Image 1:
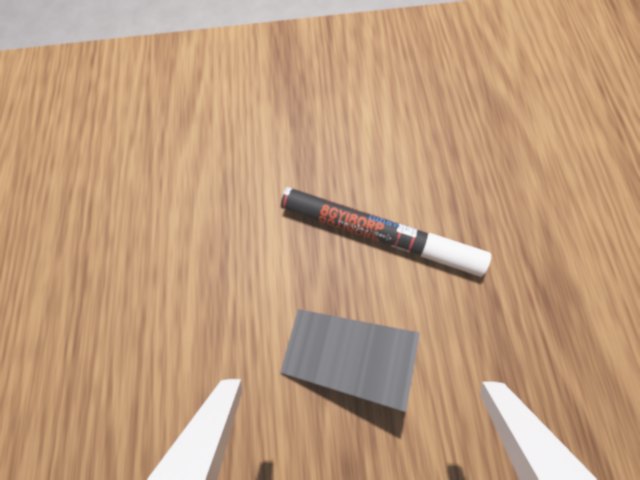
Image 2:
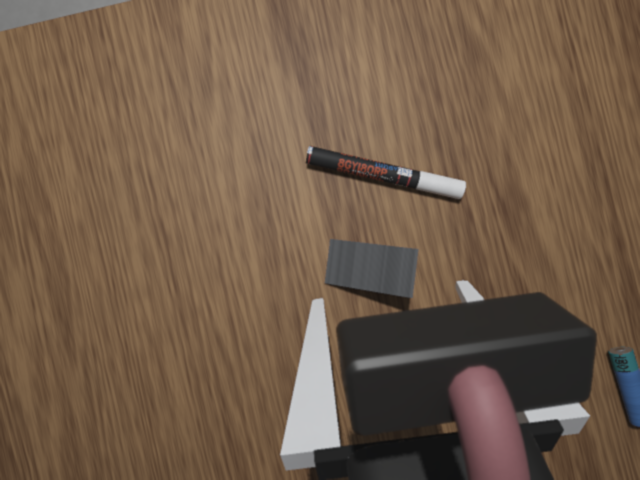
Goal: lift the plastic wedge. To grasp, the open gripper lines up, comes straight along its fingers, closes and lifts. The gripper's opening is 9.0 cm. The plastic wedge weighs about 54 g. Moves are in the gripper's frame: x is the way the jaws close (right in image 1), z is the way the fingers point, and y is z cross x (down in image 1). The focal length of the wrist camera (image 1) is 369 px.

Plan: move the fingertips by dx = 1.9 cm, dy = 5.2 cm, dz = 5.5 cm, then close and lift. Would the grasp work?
No.
